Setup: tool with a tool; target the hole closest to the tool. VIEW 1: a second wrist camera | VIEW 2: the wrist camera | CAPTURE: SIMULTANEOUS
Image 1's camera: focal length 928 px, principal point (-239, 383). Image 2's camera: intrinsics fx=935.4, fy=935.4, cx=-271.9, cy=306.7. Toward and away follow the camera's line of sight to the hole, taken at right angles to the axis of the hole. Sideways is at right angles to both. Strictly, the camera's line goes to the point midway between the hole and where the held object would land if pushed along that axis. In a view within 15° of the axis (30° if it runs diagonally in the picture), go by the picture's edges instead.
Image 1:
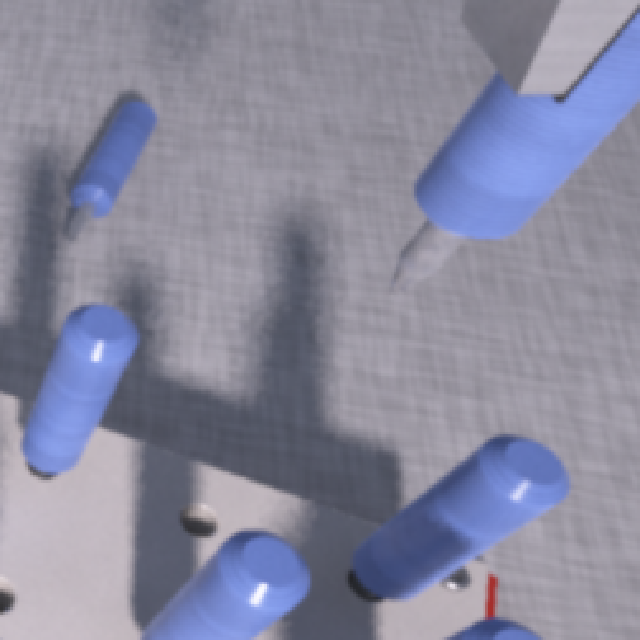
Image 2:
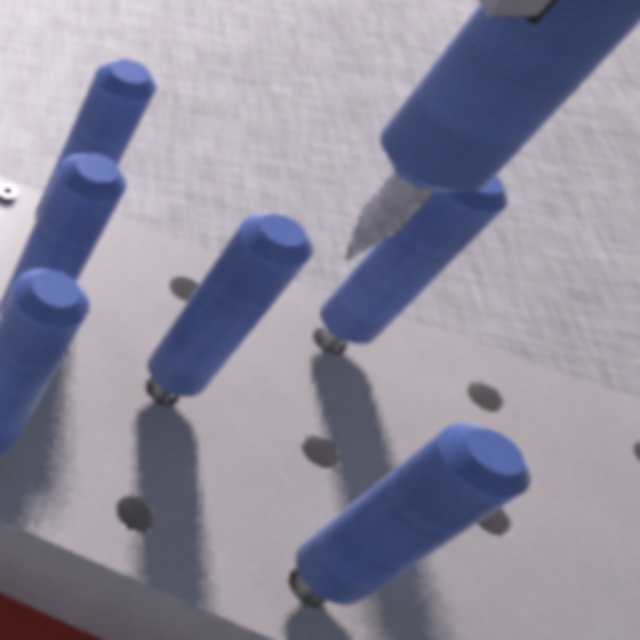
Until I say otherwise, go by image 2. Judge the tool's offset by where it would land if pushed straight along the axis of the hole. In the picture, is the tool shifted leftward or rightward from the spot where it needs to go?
It's shifted leftward.
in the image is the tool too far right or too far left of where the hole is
too far left
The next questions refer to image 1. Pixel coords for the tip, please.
(391, 294)
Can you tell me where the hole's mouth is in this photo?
(198, 520)
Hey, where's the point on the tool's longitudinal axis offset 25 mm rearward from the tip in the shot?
(527, 130)
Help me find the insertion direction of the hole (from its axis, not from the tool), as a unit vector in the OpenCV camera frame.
[0.05, 0.54, 0.84]
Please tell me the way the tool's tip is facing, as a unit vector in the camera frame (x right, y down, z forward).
[0.05, 0.54, 0.84]
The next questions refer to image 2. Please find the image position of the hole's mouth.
(135, 514)
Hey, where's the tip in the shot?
(347, 258)
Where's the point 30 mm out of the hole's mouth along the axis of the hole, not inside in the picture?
(218, 417)
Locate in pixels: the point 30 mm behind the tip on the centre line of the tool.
(540, 31)
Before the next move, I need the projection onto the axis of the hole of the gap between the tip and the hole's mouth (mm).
63.5 mm
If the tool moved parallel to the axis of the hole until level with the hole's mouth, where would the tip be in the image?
(130, 513)
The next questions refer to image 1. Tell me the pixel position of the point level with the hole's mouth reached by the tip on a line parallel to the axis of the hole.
(203, 521)
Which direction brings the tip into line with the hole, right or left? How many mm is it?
left, 0.7 mm
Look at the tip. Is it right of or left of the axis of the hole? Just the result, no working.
right
